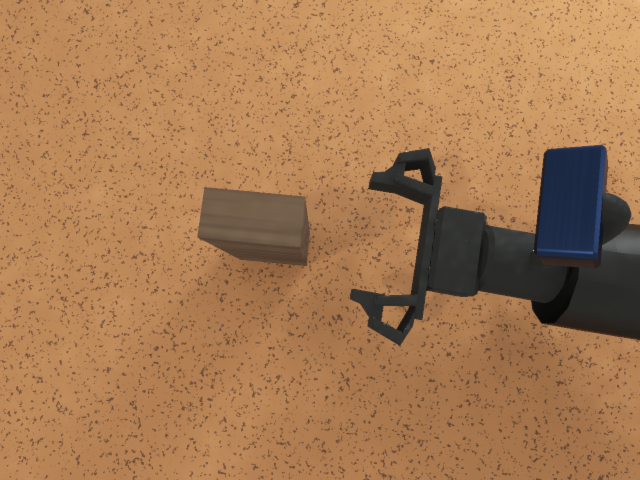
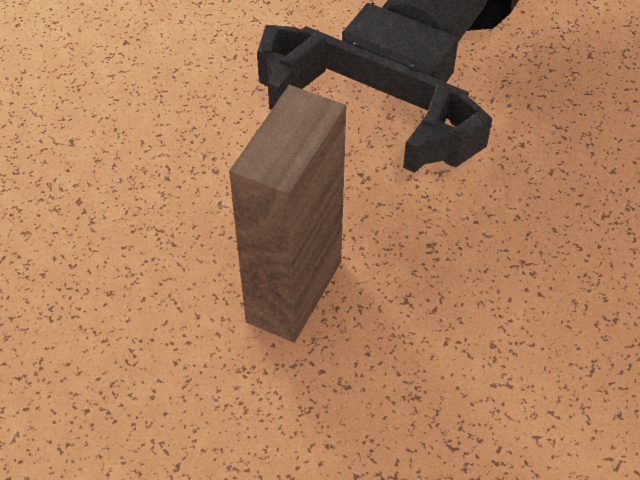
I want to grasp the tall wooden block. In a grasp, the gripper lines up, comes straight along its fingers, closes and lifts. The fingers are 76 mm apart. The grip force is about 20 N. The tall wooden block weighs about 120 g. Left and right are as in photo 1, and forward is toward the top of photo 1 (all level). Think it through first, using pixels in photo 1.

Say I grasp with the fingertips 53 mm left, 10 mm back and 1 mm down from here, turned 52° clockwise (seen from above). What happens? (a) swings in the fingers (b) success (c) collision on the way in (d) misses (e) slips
Open fingertips: (239, 275) and (334, 226)
Their height above the table: 60 mm
Way in: clear.
The fingers overlap it by 11 mm from their tips.
They meet a corner or a slope.
That's too steep for friction to hold.
Answer: e
